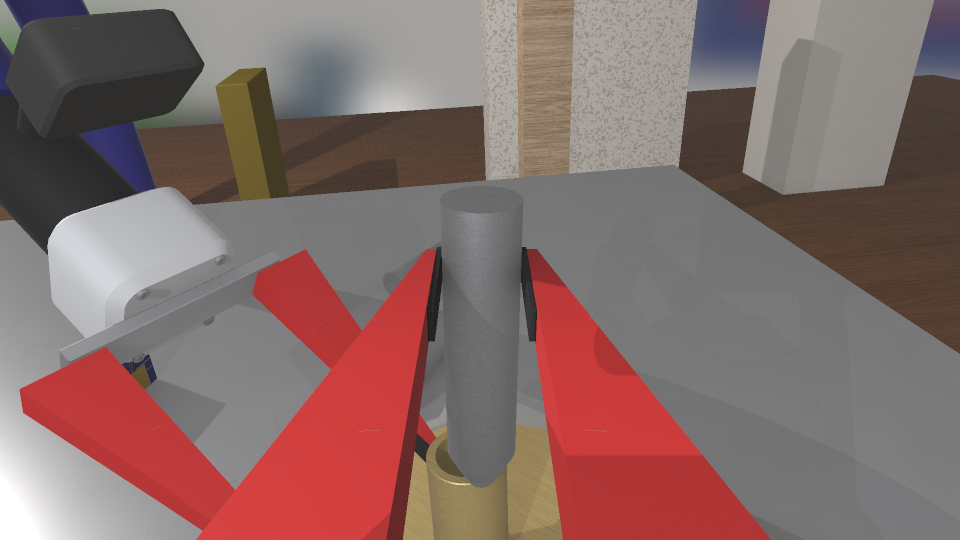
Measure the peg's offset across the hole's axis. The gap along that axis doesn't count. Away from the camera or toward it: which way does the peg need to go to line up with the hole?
away
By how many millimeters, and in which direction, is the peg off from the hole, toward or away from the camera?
16 mm toward the camera
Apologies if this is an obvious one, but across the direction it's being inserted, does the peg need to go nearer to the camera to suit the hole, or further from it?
further
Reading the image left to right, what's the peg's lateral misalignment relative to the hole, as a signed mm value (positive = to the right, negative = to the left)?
+5 mm
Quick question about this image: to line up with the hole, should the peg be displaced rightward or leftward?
It should be displaced leftward.
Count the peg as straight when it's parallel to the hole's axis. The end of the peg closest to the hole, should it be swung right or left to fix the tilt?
It should be swung right.
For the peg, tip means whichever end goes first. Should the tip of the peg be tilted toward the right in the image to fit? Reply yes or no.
yes
